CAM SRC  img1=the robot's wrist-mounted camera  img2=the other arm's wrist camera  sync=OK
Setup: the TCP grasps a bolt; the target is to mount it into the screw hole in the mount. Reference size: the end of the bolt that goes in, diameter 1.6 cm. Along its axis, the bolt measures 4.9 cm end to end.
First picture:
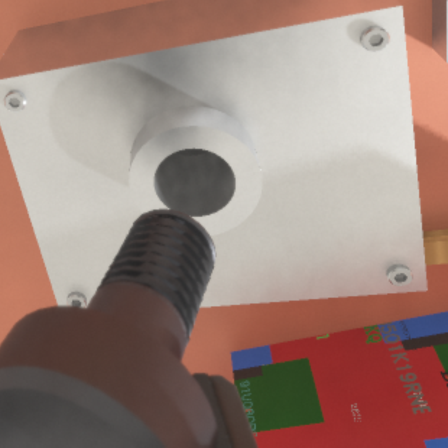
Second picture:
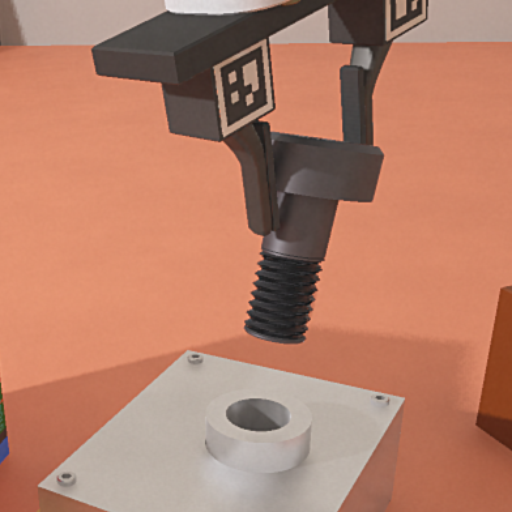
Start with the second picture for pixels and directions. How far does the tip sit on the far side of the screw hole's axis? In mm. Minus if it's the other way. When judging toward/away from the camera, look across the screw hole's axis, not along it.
4

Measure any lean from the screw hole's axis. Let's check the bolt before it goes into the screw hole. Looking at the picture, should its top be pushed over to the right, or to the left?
Left

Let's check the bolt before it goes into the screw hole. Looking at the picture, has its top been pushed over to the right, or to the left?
Right

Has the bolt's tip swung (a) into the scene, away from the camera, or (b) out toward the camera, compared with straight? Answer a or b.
b
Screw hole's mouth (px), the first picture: [194, 183]
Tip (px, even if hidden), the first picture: [173, 245]
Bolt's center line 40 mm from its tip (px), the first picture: [92, 422]
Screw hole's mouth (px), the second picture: [258, 414]
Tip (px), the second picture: [273, 335]
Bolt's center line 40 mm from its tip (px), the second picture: [310, 176]
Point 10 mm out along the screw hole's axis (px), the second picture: [259, 381]
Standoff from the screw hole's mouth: 22 mm
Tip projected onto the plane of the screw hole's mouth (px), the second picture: [270, 408]
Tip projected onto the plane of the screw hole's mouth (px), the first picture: [171, 179]
